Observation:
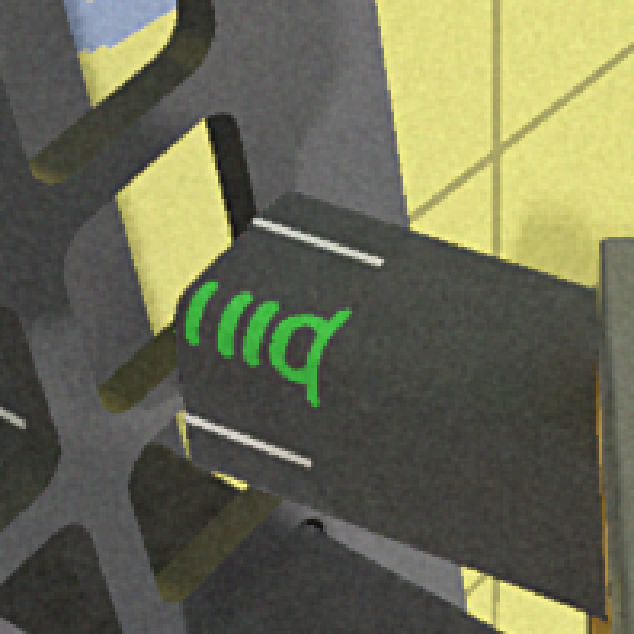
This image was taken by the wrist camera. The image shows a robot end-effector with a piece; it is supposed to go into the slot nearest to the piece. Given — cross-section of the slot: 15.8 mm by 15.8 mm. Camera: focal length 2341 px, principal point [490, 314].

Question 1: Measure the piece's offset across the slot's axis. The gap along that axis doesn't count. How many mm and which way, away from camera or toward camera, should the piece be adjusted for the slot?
5.8 mm toward the camera.

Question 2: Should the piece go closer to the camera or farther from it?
Closer

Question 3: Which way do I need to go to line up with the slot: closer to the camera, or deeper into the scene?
Closer to the camera.

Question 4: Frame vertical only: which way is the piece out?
Toward the bottom

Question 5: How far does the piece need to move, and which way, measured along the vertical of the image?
1.5 mm toward the top

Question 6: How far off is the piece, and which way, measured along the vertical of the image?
1.5 mm toward the bottom

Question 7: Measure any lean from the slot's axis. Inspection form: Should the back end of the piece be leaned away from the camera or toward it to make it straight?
The back end should be leaned 5° toward the camera.

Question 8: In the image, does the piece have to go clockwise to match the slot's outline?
No.

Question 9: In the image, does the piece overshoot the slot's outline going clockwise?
Yes.

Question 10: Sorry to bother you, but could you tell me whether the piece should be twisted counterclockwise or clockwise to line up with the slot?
Counterclockwise

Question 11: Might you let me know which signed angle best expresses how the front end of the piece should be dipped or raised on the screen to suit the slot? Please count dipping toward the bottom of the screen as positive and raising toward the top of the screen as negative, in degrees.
-6°

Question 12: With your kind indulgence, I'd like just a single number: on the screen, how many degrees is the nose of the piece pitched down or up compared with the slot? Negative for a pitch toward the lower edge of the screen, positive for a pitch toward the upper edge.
-6°

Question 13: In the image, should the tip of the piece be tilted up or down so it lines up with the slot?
up
